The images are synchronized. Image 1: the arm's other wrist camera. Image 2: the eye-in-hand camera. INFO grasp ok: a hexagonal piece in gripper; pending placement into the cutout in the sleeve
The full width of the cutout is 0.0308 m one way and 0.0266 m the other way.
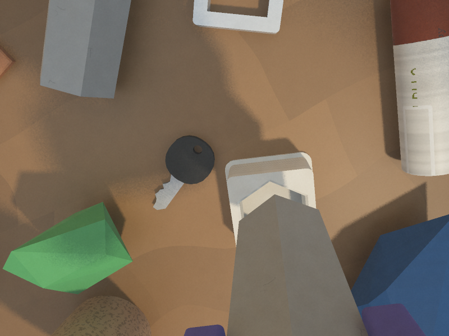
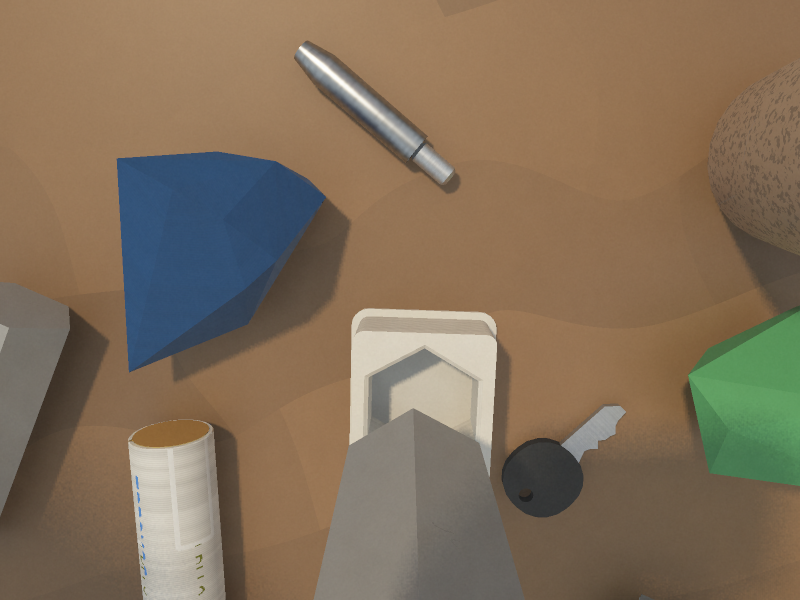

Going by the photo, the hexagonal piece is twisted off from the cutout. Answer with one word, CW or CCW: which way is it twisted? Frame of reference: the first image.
CCW
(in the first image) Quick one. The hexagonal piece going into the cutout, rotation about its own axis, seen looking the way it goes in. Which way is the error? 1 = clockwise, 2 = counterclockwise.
2
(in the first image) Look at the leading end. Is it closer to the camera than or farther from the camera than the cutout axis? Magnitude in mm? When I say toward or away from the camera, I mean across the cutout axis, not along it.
5.1 mm closer
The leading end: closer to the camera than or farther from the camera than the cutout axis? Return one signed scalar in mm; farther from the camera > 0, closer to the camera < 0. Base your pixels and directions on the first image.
-5.1
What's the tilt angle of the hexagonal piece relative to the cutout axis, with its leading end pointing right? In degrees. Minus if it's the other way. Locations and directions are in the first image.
0.7
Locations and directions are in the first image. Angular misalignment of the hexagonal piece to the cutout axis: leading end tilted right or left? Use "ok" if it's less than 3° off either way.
ok
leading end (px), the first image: (281, 236)
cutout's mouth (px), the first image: (273, 217)
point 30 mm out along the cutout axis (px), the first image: (278, 254)
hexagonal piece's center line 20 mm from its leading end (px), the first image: (286, 269)
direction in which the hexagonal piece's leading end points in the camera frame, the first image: [0.08, -0.29, 0.95]
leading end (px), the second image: (414, 479)
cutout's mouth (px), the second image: (422, 410)
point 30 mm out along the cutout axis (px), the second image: (424, 462)
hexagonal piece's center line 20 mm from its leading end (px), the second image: (416, 529)
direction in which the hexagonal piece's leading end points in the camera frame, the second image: [0.01, -0.16, 0.99]
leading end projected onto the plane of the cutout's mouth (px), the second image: (414, 430)
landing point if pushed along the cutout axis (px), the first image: (276, 205)
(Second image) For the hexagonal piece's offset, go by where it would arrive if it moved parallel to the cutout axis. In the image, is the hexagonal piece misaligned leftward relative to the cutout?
Yes
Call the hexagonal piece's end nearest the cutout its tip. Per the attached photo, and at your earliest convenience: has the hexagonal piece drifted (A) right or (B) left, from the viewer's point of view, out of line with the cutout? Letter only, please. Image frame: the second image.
B
